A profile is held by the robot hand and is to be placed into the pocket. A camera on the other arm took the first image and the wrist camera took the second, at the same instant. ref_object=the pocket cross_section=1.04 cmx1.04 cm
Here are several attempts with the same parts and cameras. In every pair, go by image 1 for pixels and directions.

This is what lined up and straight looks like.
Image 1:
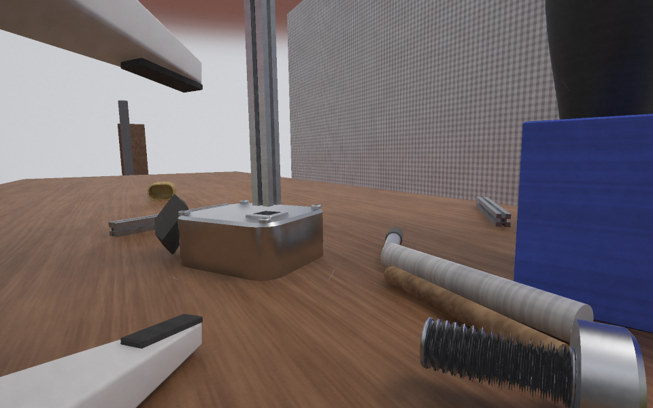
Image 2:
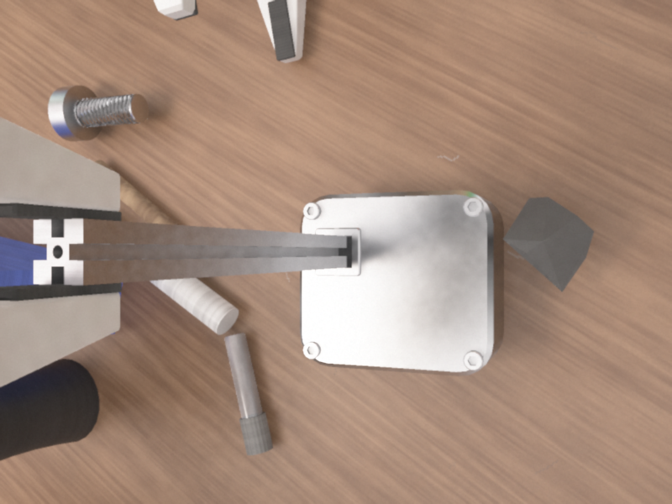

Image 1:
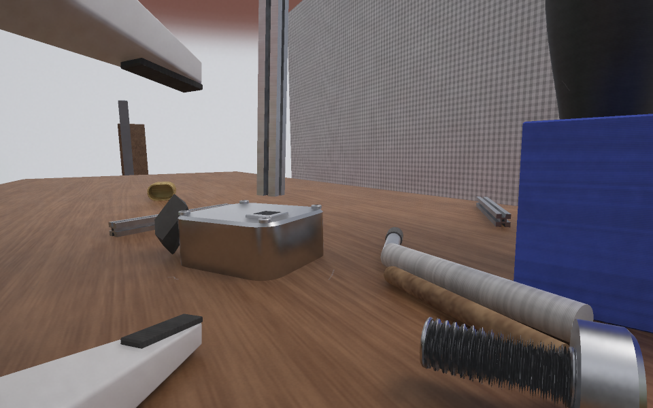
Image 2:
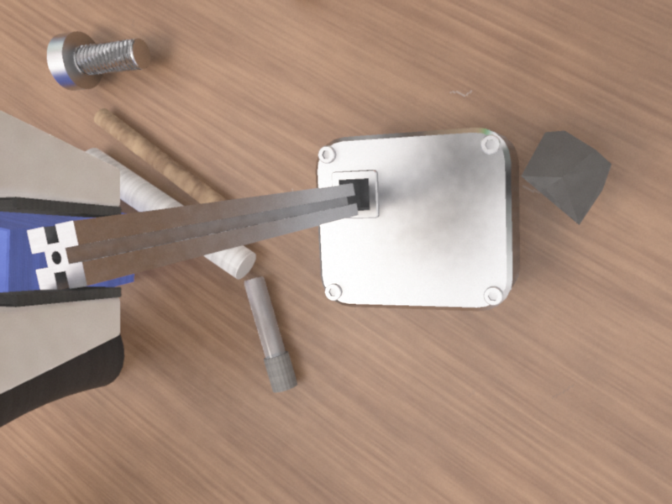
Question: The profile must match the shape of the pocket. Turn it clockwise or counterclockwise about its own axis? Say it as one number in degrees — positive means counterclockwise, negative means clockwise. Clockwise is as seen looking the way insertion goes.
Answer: -8

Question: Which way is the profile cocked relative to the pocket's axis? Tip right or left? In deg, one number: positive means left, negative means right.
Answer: 3

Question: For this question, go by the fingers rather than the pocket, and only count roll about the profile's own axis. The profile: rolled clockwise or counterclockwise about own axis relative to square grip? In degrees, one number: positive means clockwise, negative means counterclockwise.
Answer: -8

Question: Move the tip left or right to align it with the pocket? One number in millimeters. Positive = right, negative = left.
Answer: -2

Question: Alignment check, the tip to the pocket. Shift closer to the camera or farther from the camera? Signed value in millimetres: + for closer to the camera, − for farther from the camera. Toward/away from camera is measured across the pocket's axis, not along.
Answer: 1

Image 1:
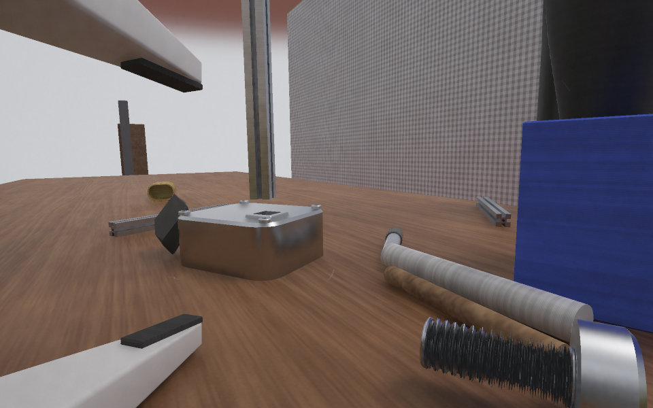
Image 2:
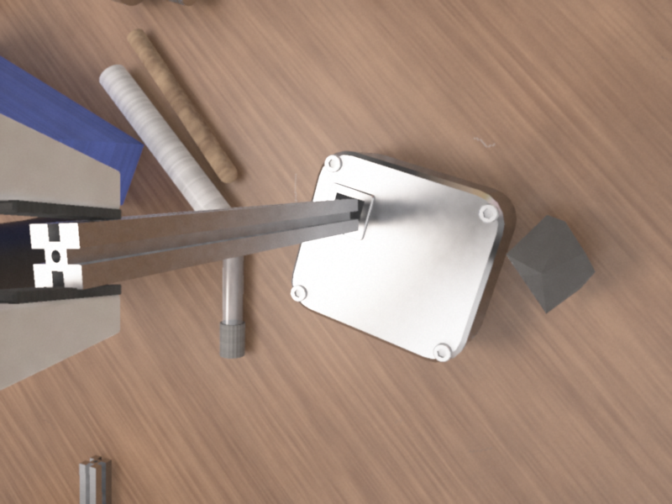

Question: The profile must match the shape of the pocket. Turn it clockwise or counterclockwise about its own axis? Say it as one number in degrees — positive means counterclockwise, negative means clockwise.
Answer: -19

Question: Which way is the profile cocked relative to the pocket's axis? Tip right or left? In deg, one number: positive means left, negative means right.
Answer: 0

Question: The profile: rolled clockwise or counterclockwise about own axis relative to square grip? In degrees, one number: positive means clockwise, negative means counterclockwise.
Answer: 0

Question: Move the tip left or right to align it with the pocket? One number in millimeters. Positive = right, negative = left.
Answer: 2

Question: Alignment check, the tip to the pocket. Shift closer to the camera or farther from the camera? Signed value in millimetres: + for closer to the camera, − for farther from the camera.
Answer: 2

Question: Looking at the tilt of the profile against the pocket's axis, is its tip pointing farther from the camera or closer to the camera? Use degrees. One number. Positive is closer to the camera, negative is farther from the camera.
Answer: 0
